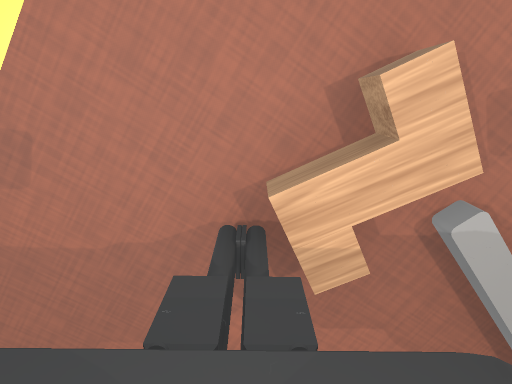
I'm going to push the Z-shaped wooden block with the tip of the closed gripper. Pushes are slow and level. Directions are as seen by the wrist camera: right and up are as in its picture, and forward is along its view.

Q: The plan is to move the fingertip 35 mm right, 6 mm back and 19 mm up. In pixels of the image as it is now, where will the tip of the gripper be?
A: (310, 207)

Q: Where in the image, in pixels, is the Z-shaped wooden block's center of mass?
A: (364, 177)

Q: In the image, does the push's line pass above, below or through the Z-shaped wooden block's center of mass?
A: Through it

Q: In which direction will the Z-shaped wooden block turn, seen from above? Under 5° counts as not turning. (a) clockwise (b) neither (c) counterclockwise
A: b

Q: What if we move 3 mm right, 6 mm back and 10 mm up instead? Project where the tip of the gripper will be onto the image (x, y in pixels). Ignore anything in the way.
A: (247, 224)

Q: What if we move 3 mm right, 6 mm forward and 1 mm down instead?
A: (247, 243)
